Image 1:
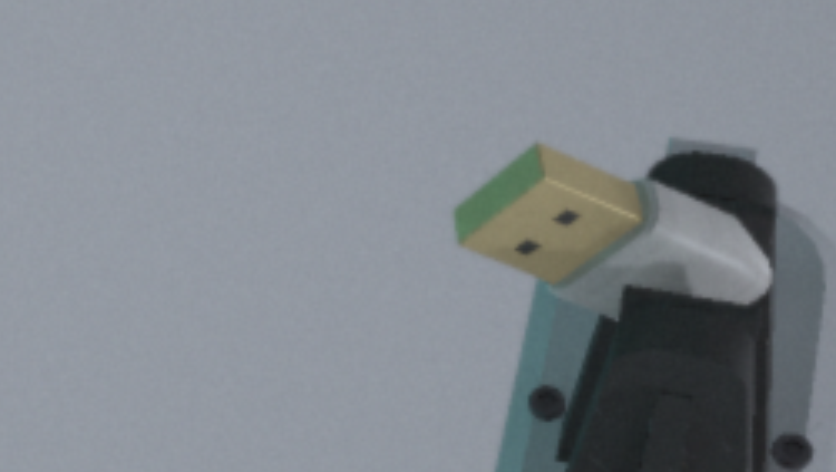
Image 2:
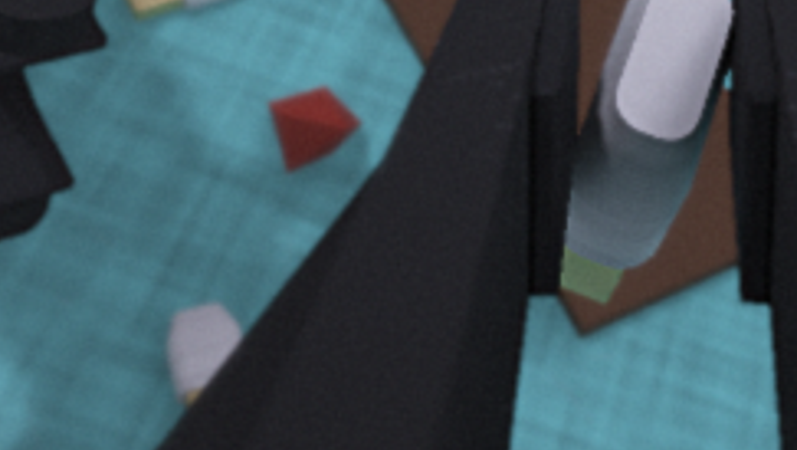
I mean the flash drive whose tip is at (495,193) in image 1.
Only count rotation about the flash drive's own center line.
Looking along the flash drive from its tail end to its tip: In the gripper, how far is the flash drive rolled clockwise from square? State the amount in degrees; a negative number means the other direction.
17
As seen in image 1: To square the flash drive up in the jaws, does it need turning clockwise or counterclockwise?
clockwise
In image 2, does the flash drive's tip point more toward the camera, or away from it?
away
